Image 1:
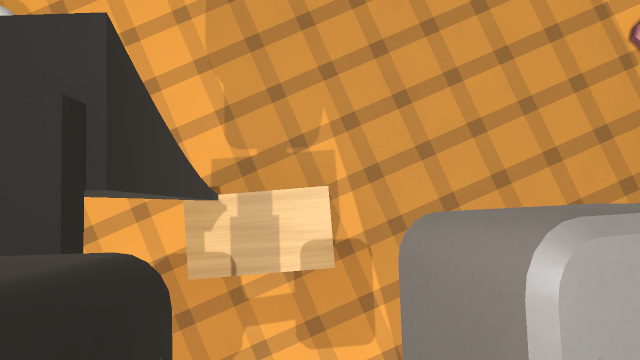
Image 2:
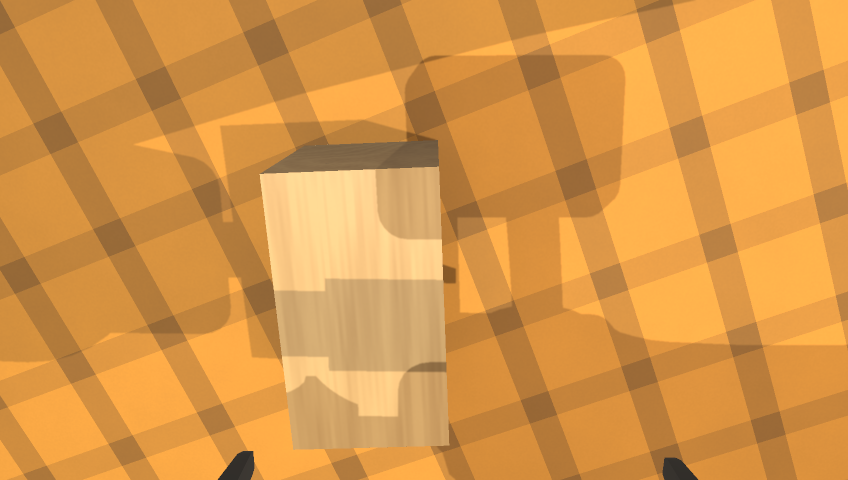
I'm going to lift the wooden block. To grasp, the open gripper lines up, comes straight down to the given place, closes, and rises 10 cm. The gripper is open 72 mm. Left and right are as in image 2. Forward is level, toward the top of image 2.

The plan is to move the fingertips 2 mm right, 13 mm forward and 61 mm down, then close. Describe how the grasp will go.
A finger hits the wooden block on the way in.

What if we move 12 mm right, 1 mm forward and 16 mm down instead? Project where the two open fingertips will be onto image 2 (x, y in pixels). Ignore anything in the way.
(337, 403) and (696, 408)
